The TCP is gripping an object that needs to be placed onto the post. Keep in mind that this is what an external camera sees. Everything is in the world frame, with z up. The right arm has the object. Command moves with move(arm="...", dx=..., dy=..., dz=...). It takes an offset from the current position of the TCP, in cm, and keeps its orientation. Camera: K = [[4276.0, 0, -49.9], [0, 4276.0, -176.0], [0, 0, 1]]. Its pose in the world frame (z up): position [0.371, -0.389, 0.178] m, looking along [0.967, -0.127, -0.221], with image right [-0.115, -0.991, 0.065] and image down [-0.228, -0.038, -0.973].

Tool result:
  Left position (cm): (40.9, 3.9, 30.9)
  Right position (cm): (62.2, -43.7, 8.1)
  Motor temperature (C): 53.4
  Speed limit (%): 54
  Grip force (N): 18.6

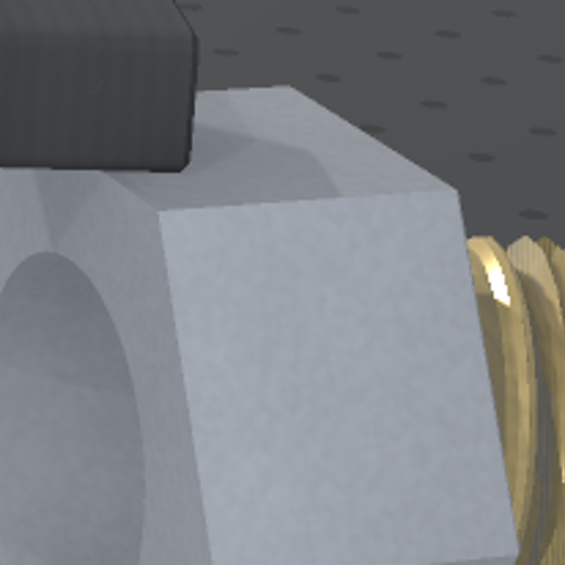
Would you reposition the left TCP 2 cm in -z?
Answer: move(arm="left", dx=0.0, dy=0.0, dz=-2.0)

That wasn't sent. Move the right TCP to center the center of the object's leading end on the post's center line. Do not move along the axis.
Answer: move(arm="right", dx=0.2, dy=0.0, dz=0.0)
